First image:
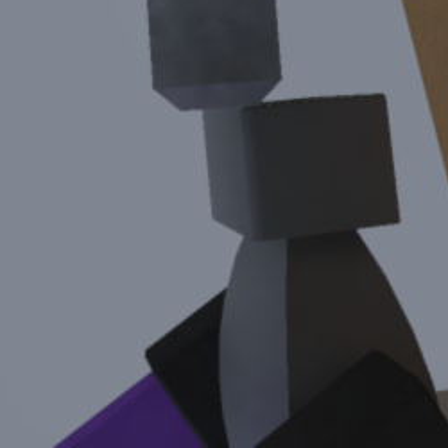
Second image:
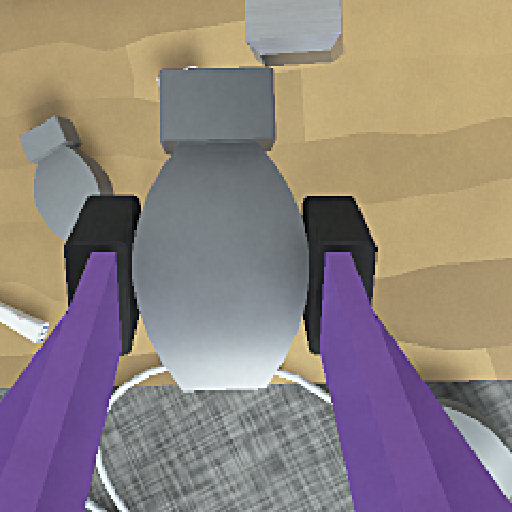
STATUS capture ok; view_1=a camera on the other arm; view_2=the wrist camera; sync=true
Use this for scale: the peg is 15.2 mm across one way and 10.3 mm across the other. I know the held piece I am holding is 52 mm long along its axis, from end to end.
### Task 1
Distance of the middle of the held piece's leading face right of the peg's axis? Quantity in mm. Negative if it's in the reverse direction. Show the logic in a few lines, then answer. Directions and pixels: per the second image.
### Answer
Leading end at (216, 79), peg at (296, 58)
Gap along the axis ≈ 0.5 mm
Pushed straight on, it lands at (216, 76)
Its miss has a component of 80.0 px left
Scale that way ≈ 5.85 px/mm
Offset = 80.0 / 5.85 = 13.7 mm
Answer: -13.7

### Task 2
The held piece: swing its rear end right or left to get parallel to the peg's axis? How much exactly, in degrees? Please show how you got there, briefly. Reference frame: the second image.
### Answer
Leading end at (216, 79)
50 mm back along its center line: (223, 371)
If it were straight, that would be at (217, 372)
The difference has a component of 6.3 px right
At about 6.06 px/mm, that's 6.3 / 6.06 = 1.0 mm
Its rear end leans asin(1.0 / 50) = 1° that way, so its leading end points left
Answer: left, 1°

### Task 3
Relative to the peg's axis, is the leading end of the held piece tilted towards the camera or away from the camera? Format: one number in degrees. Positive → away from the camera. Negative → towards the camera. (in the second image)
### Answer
-1

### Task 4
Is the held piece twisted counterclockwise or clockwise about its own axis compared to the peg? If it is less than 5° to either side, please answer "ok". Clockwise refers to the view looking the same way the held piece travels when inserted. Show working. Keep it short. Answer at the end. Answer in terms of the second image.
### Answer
Across its leading end, its midline runs from (162, 80) to (271, 78)
Matched to the peg, that would run from (164, 83) to (270, 74)
So it's rolled about 13° clockwise
Answer: clockwise

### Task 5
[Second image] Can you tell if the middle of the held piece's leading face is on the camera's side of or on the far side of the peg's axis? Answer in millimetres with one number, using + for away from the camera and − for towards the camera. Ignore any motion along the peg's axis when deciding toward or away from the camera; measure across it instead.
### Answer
9.4

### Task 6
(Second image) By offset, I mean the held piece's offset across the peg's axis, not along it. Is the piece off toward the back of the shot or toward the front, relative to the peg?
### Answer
Toward the back

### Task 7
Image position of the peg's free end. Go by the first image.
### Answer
(219, 106)

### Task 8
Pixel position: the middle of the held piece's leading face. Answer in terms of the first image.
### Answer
(286, 100)

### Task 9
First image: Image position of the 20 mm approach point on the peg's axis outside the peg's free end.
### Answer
(236, 341)

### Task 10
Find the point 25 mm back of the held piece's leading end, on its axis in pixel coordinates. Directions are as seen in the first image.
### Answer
(312, 350)

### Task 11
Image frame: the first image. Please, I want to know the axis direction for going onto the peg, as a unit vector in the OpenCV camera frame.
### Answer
[-0.07, -0.99, 0.09]

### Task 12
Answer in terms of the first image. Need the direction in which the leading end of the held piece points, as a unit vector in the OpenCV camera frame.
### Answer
[-0.09, -0.99, 0.10]

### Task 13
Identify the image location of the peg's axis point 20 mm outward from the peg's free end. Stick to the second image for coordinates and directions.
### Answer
(299, 179)

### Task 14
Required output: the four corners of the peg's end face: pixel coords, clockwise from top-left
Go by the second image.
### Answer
(260, 55), (329, 50), (332, 62), (265, 66)

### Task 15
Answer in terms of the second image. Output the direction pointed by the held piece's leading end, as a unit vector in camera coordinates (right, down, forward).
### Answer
[-0.03, -0.99, 0.17]

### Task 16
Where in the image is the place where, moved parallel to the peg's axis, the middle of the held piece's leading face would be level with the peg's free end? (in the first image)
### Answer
(286, 96)

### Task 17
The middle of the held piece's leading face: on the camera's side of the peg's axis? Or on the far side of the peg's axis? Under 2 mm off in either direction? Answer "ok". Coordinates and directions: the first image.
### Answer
far side

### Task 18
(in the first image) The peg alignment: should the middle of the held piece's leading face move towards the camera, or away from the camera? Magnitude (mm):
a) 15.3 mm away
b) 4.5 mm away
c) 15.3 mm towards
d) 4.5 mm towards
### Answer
c
